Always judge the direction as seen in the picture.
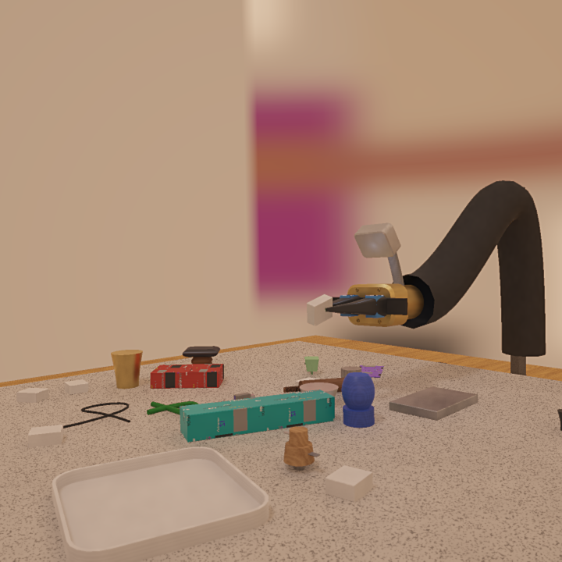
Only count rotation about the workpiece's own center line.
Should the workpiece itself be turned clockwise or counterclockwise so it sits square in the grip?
counterclockwise

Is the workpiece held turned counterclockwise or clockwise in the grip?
clockwise

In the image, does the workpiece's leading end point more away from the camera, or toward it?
toward
